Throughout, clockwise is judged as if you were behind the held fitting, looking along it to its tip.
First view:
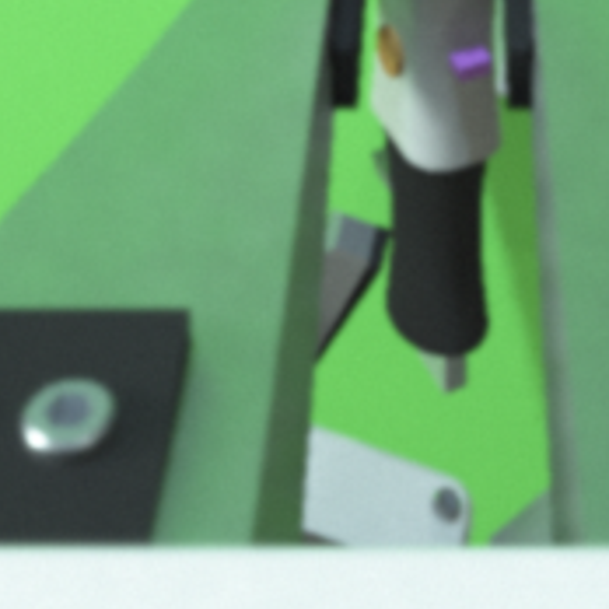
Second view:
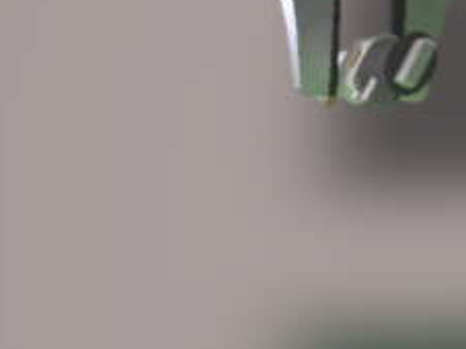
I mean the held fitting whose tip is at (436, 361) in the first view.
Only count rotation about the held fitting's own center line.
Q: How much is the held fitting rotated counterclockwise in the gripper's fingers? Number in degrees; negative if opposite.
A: 26
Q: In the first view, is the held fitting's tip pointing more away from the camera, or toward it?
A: Away
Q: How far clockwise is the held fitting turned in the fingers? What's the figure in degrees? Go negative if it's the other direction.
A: -26
